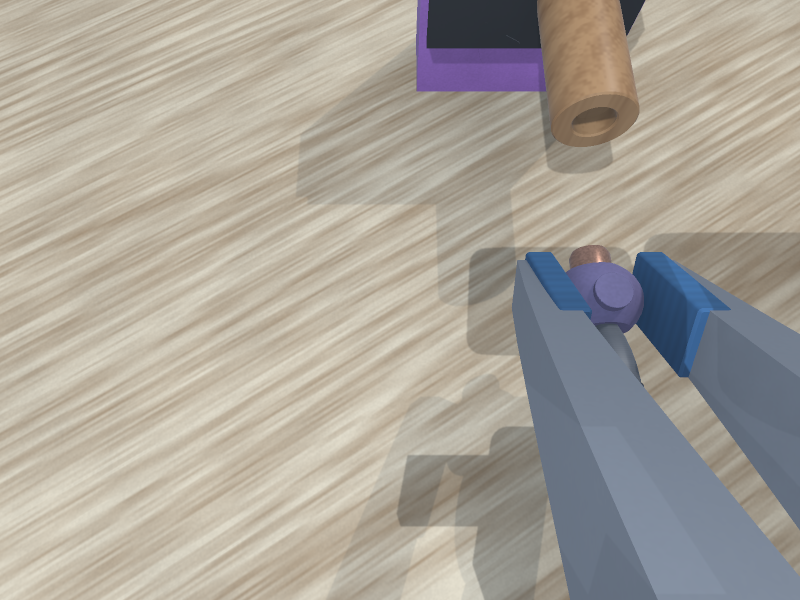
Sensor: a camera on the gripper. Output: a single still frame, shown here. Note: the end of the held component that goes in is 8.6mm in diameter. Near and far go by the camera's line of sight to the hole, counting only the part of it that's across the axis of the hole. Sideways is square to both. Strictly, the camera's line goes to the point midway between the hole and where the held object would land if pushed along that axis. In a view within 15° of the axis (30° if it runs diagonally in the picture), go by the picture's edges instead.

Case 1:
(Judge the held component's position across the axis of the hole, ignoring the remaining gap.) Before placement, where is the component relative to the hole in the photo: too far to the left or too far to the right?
It's too far to the left.

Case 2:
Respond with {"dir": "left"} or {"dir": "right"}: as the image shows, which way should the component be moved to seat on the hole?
{"dir": "right"}

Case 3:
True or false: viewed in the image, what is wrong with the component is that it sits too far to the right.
False

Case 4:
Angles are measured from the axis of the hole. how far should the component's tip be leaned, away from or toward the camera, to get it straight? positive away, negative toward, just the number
-2°

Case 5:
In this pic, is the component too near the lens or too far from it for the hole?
Too far

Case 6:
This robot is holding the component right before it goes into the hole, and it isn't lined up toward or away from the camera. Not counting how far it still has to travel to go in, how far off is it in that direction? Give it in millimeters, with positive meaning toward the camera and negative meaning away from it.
-2.8 mm
